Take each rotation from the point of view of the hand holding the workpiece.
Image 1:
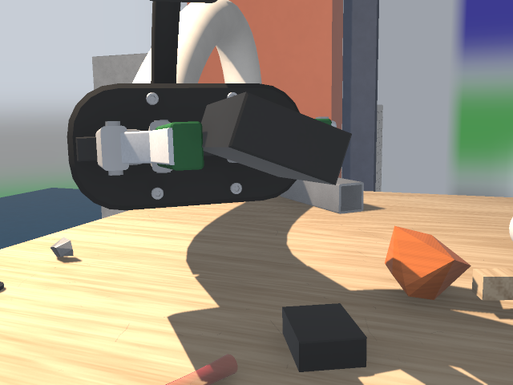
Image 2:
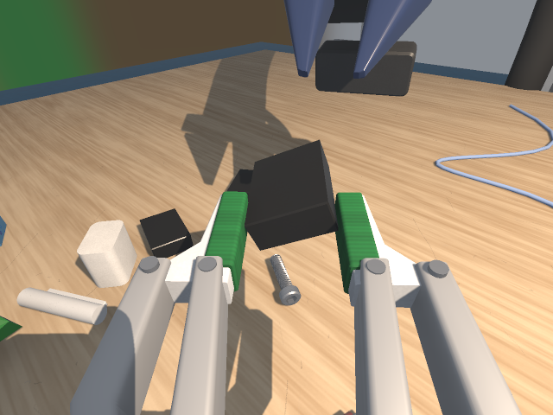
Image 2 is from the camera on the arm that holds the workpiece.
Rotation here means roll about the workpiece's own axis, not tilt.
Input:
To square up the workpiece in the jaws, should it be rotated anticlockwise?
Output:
no
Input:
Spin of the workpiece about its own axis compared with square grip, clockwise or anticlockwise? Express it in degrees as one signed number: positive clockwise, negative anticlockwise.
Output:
-21
